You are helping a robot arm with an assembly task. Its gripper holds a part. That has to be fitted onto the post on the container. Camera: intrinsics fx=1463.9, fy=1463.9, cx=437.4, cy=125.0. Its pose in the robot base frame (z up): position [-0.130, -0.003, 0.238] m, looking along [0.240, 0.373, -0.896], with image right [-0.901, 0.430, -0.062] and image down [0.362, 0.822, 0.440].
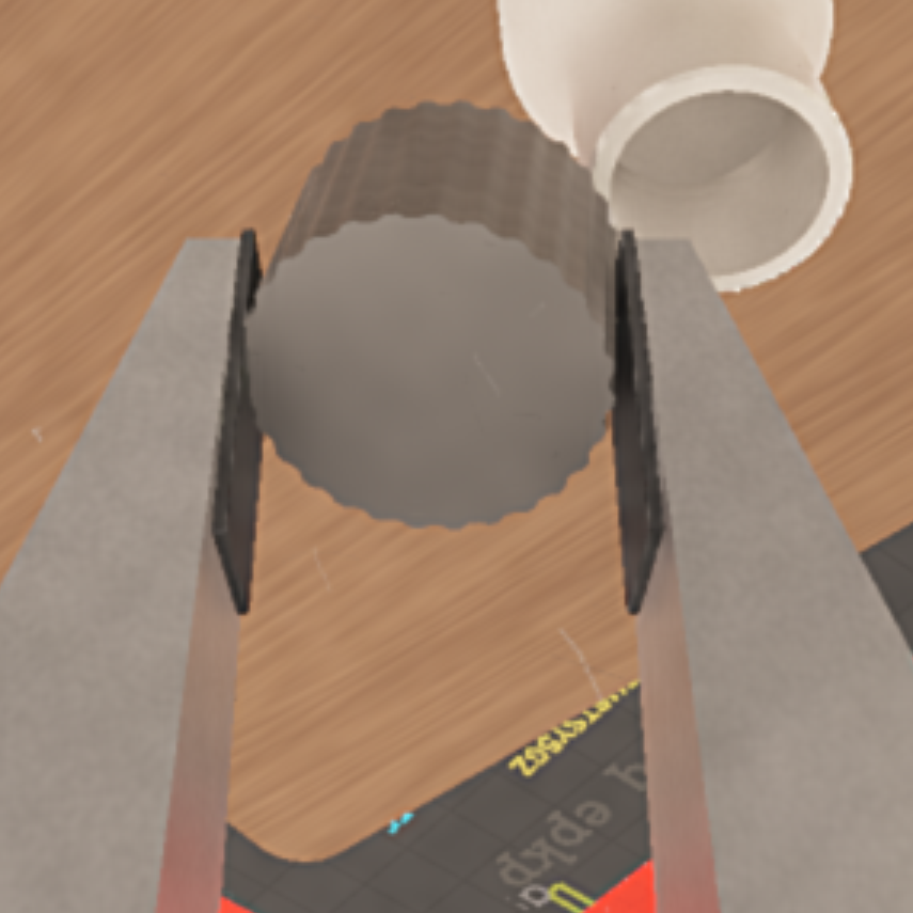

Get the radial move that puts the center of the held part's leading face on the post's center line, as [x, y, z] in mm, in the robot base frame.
[-24.0, 7.8, -1.6]
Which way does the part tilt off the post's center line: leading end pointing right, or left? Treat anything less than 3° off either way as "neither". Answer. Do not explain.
right
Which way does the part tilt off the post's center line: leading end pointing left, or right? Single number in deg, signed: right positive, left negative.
+6
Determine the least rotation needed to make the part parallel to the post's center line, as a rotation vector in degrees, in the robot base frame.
[-7, -5, 0]
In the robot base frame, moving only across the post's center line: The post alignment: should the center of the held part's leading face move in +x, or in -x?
-x
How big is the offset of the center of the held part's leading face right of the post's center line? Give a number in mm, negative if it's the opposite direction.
-25
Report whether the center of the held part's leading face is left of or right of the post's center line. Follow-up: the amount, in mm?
left, 25 mm
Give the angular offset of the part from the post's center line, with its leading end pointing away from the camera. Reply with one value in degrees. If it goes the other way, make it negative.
+6
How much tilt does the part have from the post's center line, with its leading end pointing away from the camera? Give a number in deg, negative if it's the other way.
+6
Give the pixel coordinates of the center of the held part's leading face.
(453, 248)
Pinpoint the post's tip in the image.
(719, 187)
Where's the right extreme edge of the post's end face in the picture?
(847, 164)
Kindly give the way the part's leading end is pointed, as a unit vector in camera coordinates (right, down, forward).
[0.12, -0.42, 0.90]
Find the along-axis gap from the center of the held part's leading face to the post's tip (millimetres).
5 mm
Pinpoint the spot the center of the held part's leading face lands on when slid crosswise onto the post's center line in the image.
(729, 216)
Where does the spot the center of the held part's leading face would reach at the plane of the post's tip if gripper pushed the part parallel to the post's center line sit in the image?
(452, 217)
